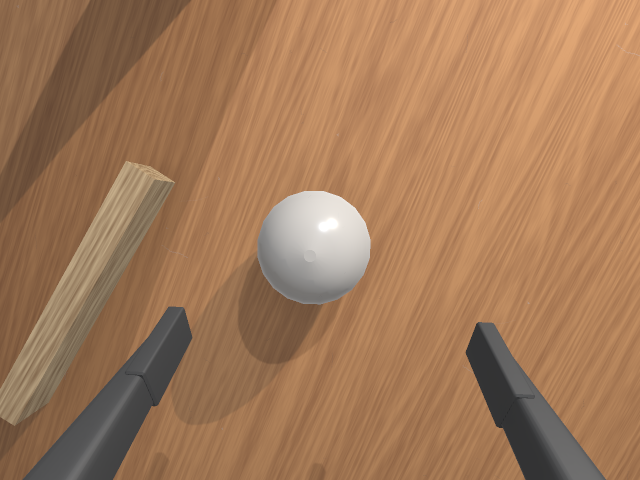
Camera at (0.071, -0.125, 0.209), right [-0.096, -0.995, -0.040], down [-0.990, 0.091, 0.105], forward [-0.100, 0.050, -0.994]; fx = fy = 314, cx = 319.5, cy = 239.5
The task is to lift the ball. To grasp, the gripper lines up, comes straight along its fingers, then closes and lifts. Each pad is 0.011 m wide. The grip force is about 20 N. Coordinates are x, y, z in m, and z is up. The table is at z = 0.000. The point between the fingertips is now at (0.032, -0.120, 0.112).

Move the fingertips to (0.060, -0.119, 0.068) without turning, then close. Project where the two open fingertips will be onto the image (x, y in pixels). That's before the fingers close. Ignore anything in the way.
(223, 228) and (422, 236)

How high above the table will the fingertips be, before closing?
0.068 m

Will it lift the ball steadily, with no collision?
No
